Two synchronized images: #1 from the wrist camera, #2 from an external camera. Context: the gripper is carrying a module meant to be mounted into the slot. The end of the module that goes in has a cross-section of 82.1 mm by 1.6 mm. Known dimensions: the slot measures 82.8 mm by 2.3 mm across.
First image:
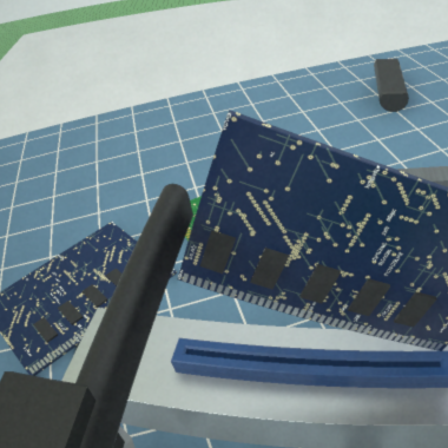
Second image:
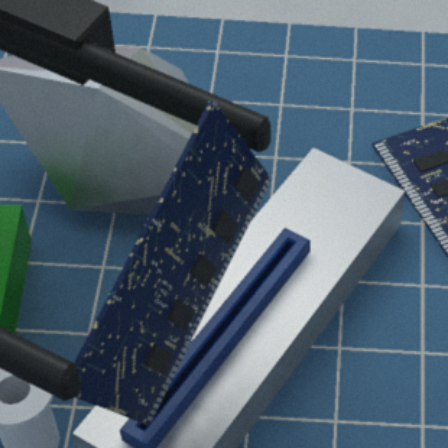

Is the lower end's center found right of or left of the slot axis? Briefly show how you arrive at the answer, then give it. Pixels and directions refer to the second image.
Lower end at [209, 299], slot at [220, 328]
Gap along the axis ≈ 20.8 mm
Pushed straight in, it lands at [213, 337]
Its miss has a component of 8.3 px left
Scale that way ≈ 3.22 px/mm
Offset = 8.3 / 3.22 = 2.6 mm
Answer: Left
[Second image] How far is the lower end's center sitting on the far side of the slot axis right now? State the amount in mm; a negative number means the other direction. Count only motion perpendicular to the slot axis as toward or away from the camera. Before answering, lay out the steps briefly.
The second image: lower end at [209, 299], slot at [220, 328]
The first image: lower end at [316, 320], slot at [308, 360]
Let g be the gap along the axis, d the offset away from the second image's camera, and s the offset to the right in the second image
s ≈ -2.6 mm
In the second image it looks 8.9 mm out along the axis: 0.56 g + 0.83 d + 0.01 s = 8.9
In the first image it looks 11.4 mm out along the axis: 0.59 g - 0.34 d + 0.74 s = 11.4
Solving: g = 20.7 mm, d = -3.2 mm
Answer: -3.2
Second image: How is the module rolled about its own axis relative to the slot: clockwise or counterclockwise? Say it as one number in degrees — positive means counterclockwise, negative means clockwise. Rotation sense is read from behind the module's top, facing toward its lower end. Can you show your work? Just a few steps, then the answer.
Across its lower end, its midline runs from [150, 419] to [267, 183]
Matched to the slot, that would run from [143, 416] to [273, 186]
So it's rolled about 3° counterclockwise
Answer: 3
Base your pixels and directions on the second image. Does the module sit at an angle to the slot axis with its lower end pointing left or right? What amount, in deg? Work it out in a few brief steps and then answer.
Lower end at [209, 299]
50 mm back along its center line: [149, 251]
If it were straight, that would be at [199, 189]
The difference has a component of 54.6 px left
At about 3.91 px/mm, that's 54.6 / 3.91 = 14.0 mm
Its top leans asin(14.0 / 50) = 16° that way, so its lower end points right
Answer: Right, 16 degrees
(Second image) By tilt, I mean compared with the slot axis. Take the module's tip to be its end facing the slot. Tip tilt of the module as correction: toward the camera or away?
As correction, the tip should be tilted 19° toward the camera.
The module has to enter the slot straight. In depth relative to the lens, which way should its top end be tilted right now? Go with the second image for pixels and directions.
Away from the lens
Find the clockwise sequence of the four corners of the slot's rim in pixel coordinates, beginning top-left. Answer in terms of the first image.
[189, 347], [436, 359], [437, 365], [187, 353]
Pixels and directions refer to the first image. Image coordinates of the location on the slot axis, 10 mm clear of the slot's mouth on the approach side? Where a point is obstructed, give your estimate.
[305, 341]
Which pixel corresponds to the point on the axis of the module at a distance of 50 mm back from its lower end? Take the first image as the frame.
[391, 199]
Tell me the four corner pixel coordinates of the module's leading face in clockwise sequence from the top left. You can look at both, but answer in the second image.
[265, 182], [269, 184], [152, 420], [147, 418]
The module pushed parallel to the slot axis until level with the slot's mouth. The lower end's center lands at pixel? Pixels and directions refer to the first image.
[321, 361]
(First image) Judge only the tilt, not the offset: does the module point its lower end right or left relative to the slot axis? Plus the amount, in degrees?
Left, 24 degrees
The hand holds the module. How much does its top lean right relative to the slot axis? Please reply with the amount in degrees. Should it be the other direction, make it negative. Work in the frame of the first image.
24
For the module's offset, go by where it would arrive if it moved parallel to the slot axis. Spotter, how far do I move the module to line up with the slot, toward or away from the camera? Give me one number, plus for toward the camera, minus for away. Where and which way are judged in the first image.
-0.9 mm
